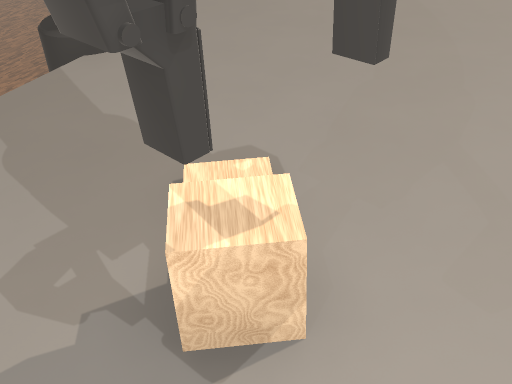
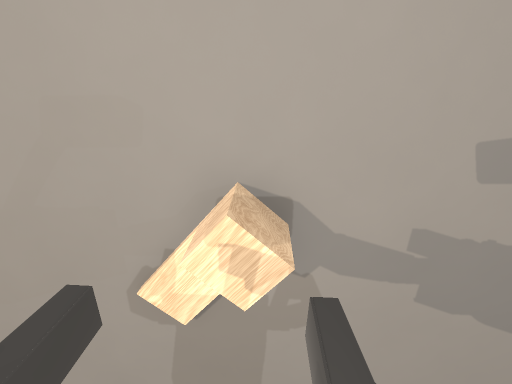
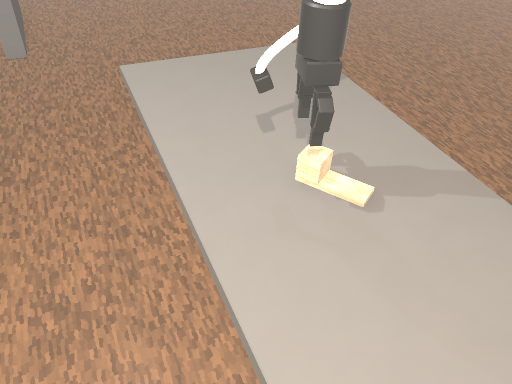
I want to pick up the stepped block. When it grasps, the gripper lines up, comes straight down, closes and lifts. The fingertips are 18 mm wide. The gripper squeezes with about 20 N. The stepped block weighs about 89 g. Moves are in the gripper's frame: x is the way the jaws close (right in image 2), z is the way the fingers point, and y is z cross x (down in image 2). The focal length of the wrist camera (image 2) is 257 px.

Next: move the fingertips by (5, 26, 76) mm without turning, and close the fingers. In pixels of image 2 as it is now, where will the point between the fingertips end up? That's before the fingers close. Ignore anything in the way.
(238, 249)

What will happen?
It's held firmly, and lifts cleanly.

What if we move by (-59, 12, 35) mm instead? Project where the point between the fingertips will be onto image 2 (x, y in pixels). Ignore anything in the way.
(103, 267)

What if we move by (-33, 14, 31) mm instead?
(150, 279)

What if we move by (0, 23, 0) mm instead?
(204, 356)
